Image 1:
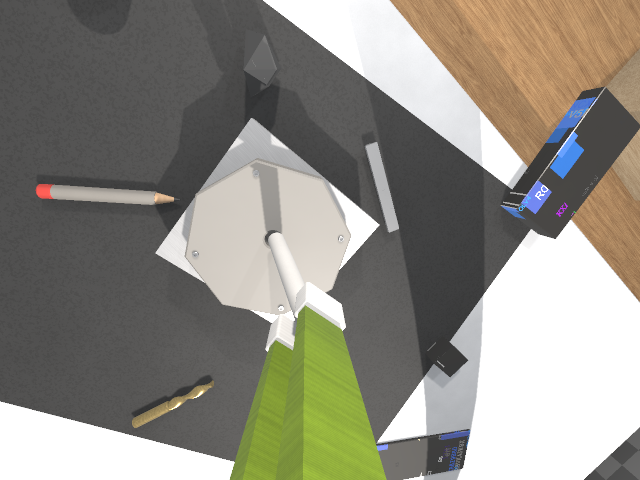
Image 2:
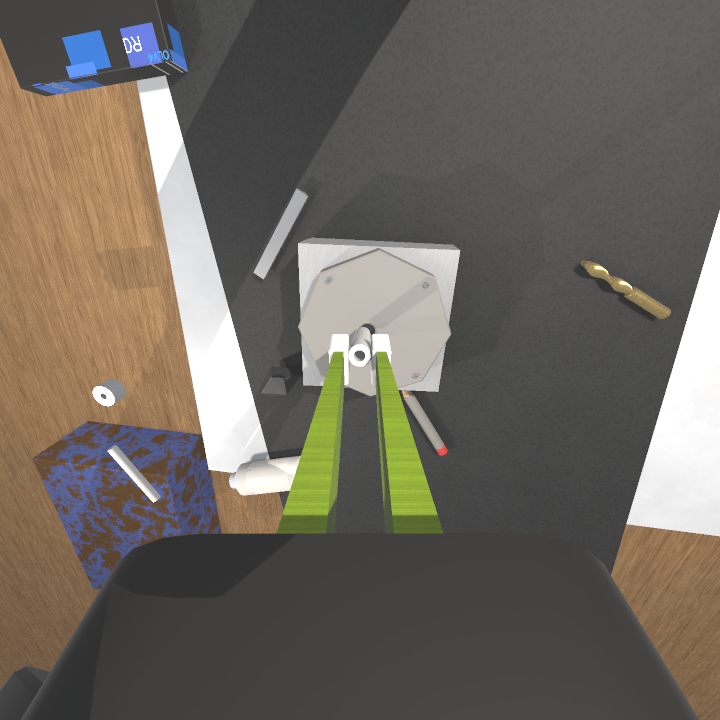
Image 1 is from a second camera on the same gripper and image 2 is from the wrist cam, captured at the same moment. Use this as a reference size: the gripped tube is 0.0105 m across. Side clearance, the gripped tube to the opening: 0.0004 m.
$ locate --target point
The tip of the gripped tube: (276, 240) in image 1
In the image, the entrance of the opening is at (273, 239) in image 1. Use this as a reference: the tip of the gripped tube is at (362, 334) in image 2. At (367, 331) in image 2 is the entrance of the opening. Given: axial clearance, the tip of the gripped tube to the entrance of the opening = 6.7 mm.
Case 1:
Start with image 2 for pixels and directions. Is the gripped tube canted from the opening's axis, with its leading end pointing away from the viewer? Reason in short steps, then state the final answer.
Leading end at (362, 334)
50 mm back along its center line: (361, 344)
If it were straight, that would be at (360, 364)
The difference has a component of 19.3 px toward the viewer
At about 1.61 px/mm, that's 19.3 / 1.61 = 12.0 mm
Its back end leans asin(12.0 / 50) = 14° that way, so its leading end points away from the viewer
Final answer: yes
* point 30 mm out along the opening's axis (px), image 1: (271, 257)
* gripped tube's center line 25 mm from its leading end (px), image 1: (284, 260)
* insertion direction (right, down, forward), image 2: [0.03, -0.42, 0.91]
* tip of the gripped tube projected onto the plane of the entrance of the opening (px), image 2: (363, 331)
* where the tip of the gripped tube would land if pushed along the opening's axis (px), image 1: (276, 236)
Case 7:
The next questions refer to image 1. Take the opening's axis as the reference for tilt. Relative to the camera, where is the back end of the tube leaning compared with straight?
Away from the camera
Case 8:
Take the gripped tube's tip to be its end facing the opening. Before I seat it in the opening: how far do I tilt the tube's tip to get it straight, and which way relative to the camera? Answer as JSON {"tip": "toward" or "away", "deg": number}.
{"tip": "away", "deg": 8}
